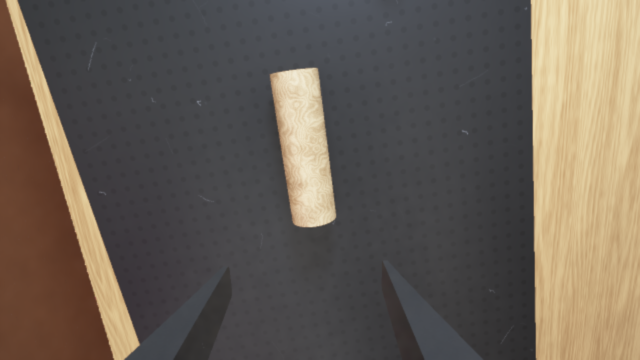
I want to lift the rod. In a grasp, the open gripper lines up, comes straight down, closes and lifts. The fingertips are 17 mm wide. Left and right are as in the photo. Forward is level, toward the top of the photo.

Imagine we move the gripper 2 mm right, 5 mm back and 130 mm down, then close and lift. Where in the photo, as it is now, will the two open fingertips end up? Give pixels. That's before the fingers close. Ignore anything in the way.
[269, 207] and [357, 204]

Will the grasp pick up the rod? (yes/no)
no

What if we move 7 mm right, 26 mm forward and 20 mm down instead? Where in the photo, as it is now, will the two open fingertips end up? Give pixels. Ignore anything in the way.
[249, 219] and [390, 214]

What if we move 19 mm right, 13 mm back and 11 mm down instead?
[271, 290] and [411, 285]

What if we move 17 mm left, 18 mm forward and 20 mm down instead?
[208, 231] and [347, 226]

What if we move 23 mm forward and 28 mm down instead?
[240, 218] and [374, 213]
